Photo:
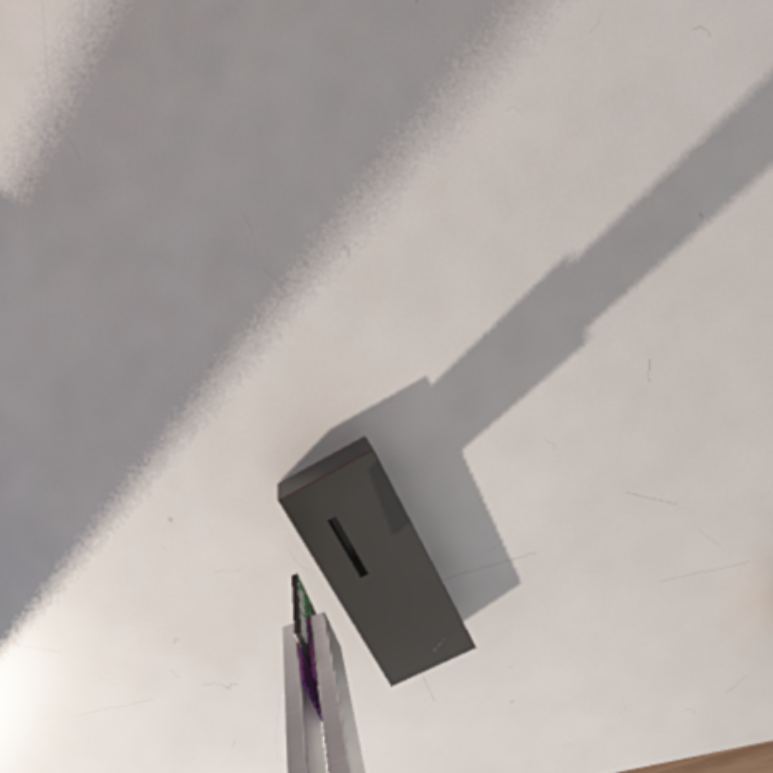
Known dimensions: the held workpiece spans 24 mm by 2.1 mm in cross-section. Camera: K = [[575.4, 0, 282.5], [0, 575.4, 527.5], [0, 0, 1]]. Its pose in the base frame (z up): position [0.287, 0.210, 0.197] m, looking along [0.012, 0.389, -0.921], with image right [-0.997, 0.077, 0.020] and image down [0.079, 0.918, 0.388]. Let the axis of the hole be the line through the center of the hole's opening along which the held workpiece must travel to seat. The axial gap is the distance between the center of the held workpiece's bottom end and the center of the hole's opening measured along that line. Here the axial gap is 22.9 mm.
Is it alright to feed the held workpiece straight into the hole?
No. Twist the held workpiece 6 degrees anticlockwise, as seen from its rear end. Move the held workpiece 16 mm to the right and 6 mm toward the viewer. Then guide it straight in.

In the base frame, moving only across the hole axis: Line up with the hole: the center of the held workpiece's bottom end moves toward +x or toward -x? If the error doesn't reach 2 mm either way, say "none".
-x

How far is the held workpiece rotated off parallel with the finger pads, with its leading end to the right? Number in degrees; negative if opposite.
1

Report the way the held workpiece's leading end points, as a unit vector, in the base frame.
[-0.01, -0.01, -1.00]

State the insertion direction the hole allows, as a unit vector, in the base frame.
[0.00, 0.00, -1.00]

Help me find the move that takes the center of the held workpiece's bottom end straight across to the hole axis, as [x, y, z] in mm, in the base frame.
[-15.4, -7.8, 0.0]

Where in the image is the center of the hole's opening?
(348, 547)

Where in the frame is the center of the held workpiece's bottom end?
(309, 605)

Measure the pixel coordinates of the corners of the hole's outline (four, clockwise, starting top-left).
(327, 520), (335, 516), (368, 573), (360, 578)

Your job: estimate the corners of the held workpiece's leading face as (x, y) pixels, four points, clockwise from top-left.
(291, 575), (297, 572), (326, 633), (320, 636)

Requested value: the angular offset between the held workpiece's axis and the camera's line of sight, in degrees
31

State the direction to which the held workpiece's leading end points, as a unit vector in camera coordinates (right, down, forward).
[-0.01, -0.40, 0.92]

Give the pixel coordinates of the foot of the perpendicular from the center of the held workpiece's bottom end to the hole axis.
(357, 579)

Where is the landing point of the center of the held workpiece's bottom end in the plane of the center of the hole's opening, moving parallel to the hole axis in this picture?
(305, 571)

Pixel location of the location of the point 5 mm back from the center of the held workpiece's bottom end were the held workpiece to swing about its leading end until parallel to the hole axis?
(310, 613)
